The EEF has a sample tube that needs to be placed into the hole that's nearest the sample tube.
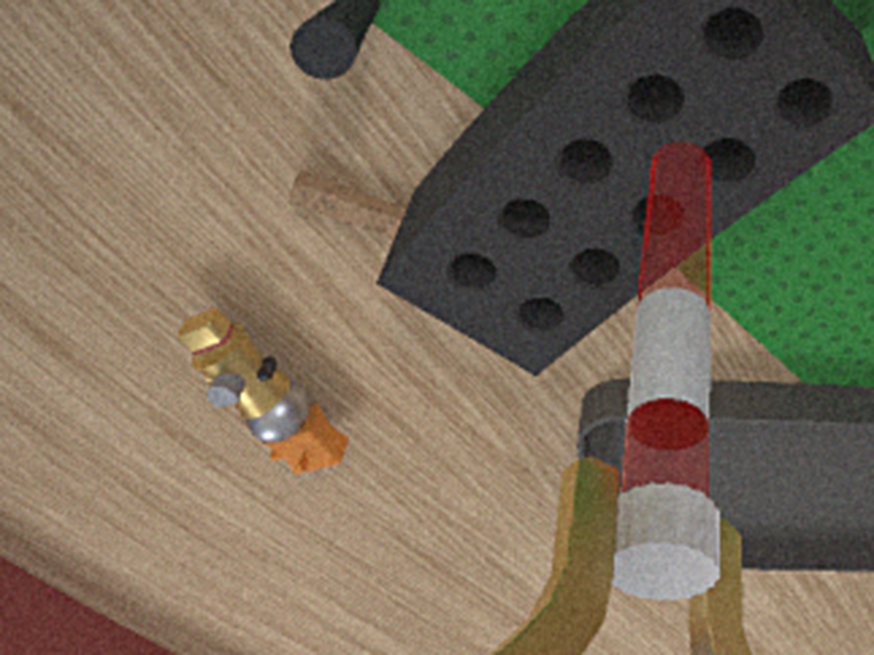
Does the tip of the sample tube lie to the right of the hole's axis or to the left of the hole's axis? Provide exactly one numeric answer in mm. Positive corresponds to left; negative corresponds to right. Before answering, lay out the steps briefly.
Tip at (681, 163), hole at (655, 101)
Gap along the axis ≈ 25.0 mm
Pushed straight in, it lands at (682, 109)
Its miss has a component of 27.8 px right
Scale that way ≈ 4.23 px/mm
Offset = 27.8 / 4.23 = 6.6 mm
So: -6.6
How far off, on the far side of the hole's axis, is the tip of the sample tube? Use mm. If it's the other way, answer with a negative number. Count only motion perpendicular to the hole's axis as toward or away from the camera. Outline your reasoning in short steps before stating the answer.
Tip at (681, 163), hole at (655, 101)
Gap along the axis ≈ 25.0 mm
Pushed straight in, it lands at (682, 109)
Its miss has a component of 7.1 px to the far side
Scale that way ≈ 3.55 px/mm
Offset = 7.1 / 3.55 = 2.0 mm
So: 2.0
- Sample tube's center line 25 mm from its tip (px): (677, 230)
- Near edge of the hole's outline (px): (656, 76)
